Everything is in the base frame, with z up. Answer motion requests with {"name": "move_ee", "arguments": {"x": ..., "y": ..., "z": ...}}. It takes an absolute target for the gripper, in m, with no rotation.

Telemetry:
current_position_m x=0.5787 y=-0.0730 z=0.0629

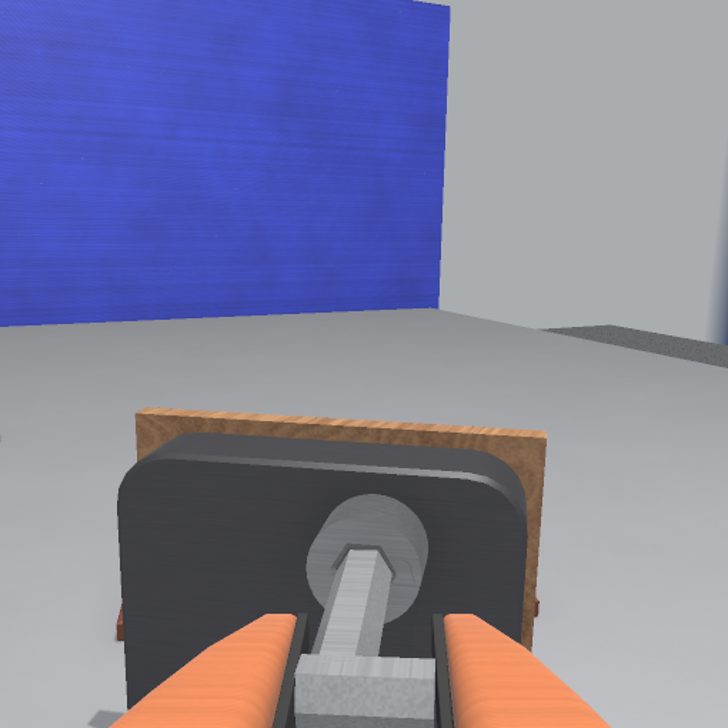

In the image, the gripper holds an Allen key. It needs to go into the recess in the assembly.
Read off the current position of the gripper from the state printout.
x=0.5787 y=-0.0730 z=0.0629
